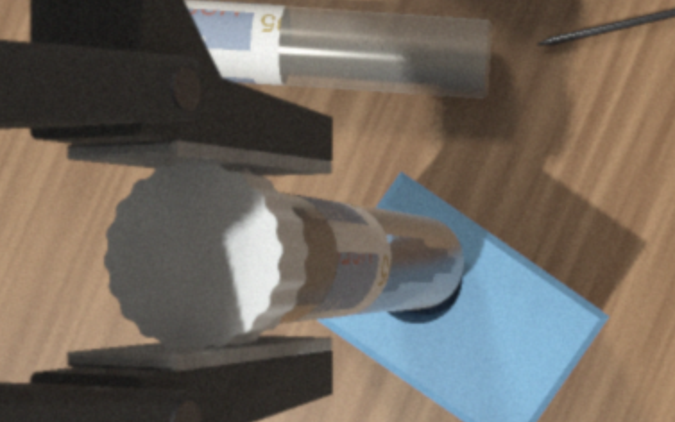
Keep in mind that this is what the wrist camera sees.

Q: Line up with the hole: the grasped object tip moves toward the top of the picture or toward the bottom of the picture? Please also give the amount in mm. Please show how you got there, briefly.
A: Tip at (420, 261), hole at (417, 278)
Gap along the axis ≈ 9.6 mm
Pushed straight in, it lands at (422, 261)
Its miss has a component of 16.6 px toward the top of the picture
Scale that way ≈ 4.82 px/mm
Offset = 16.6 / 4.82 = 3.4 mm
So: down, 3.4 mm
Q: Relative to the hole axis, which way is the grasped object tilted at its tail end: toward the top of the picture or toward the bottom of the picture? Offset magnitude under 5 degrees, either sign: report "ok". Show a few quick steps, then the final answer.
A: Tip at (420, 261)
50 mm back along its center line: (331, 259)
If it were straight, that would be at (405, 261)
The difference has a component of 2.0 px toward the top of the picture
At about 6.34 px/mm, that's 2.0 / 6.34 = 0.3 mm
Its tail end leans asin(0.3 / 50) = 0° that way
So: ok
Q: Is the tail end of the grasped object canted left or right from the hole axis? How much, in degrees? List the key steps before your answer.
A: Tip at (420, 261)
50 mm back along its center line: (331, 259)
If it were straight, that would be at (405, 261)
The difference has a component of 74.4 px left
At about 6.38 px/mm, that's 74.4 / 6.38 = 11.7 mm
Its tail end leans asin(11.7 / 50) = 14° that way, so its tip points right
So: left, 14 degrees
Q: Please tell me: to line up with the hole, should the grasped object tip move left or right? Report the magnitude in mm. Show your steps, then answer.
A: Tip at (420, 261), hole at (417, 278)
Gap along the axis ≈ 9.6 mm
Pushed straight in, it lands at (422, 261)
Its miss has a component of 5.2 px right
Scale that way ≈ 4.84 px/mm
Offset = 5.2 / 4.84 = 1.1 mm
So: left, 1.1 mm
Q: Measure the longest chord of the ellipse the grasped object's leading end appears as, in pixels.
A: 82 px
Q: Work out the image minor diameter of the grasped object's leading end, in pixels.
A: 79 px
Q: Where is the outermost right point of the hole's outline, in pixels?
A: (462, 278)
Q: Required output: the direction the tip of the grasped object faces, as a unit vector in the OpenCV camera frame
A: [0.20, 0.01, 0.98]
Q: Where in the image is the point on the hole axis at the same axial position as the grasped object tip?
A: (414, 279)
